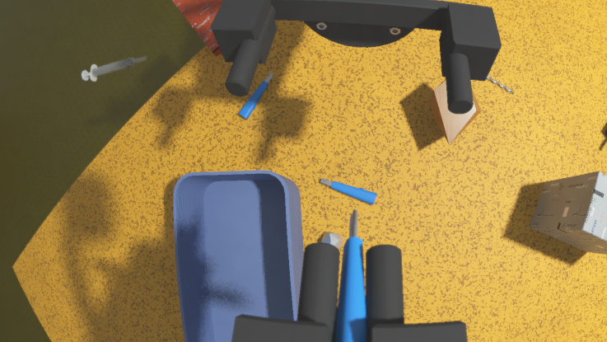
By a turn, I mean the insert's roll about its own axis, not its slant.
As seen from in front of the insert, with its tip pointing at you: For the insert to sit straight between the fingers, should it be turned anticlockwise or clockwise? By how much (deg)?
clockwise, 16.0 degrees
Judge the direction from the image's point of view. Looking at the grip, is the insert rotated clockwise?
yes
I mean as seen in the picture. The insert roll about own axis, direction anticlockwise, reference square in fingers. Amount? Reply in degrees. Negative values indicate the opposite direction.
-16.0
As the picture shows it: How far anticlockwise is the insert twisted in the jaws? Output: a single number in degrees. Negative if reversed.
-16.0
